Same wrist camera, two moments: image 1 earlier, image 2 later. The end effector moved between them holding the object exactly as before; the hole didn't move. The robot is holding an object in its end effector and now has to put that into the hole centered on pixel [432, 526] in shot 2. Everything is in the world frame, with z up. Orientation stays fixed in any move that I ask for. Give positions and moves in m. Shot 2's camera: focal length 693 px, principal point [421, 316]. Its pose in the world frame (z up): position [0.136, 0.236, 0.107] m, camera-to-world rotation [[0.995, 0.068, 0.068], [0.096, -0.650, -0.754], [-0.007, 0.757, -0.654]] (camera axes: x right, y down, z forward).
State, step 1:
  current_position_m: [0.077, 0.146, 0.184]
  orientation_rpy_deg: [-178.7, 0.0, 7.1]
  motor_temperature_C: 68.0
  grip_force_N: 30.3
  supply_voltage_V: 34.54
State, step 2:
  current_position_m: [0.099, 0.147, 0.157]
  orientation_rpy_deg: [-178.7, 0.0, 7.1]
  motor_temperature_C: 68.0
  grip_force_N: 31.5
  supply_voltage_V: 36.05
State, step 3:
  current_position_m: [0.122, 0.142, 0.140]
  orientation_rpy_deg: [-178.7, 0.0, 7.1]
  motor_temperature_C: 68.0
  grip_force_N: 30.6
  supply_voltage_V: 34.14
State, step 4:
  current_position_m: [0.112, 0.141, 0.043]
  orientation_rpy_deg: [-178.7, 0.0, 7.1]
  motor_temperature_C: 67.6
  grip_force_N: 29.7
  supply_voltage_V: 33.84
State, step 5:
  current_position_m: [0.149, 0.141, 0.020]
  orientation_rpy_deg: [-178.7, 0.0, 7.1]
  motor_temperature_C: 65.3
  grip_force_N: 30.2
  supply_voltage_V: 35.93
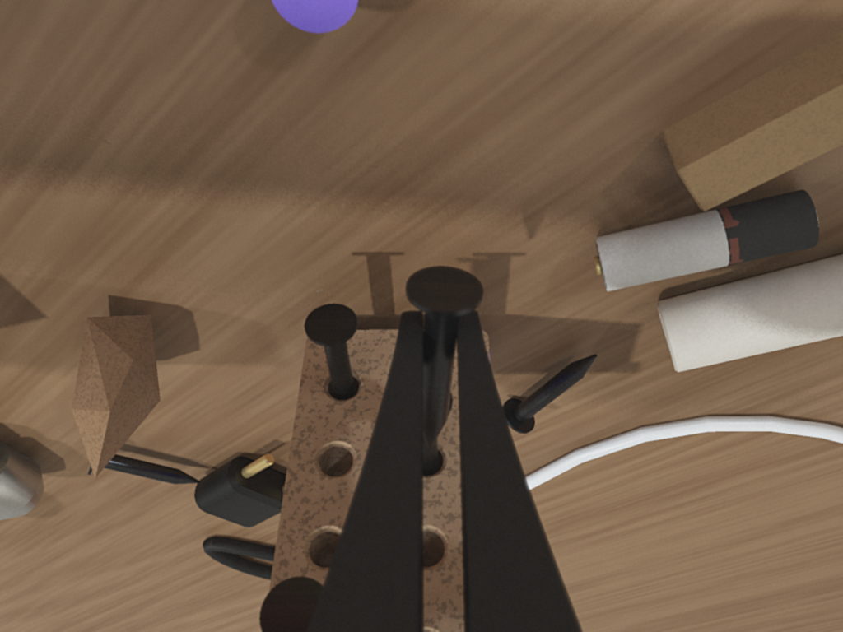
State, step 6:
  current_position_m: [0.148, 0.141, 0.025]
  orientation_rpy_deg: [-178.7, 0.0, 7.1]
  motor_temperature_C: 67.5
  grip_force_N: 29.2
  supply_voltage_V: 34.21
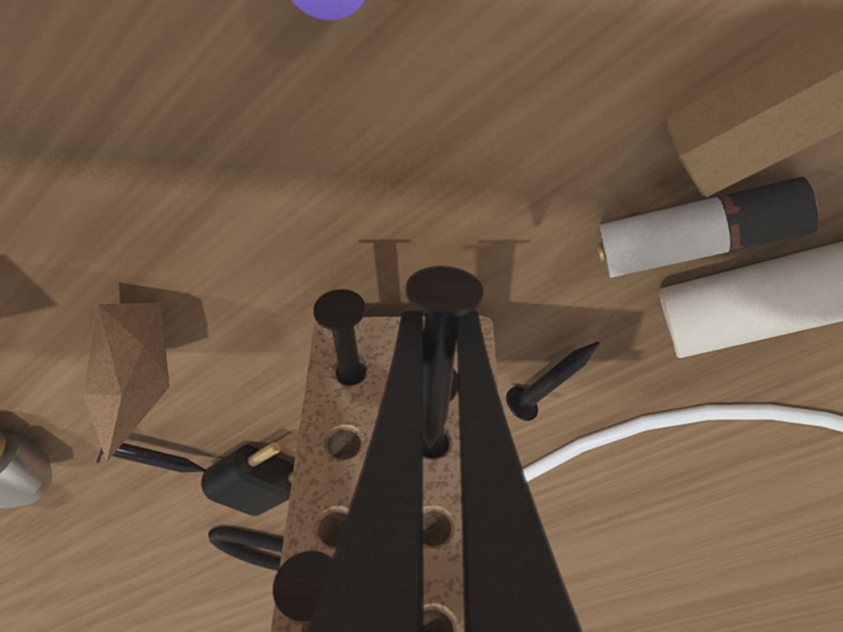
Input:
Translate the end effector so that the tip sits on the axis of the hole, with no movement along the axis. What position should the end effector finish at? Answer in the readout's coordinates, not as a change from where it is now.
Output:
[0.148, 0.141, 0.028]
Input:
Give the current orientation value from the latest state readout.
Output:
[-178.7, 0.0, 7.1]
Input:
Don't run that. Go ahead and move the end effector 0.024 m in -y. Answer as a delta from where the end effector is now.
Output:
[0.000, -0.024, 0.000]
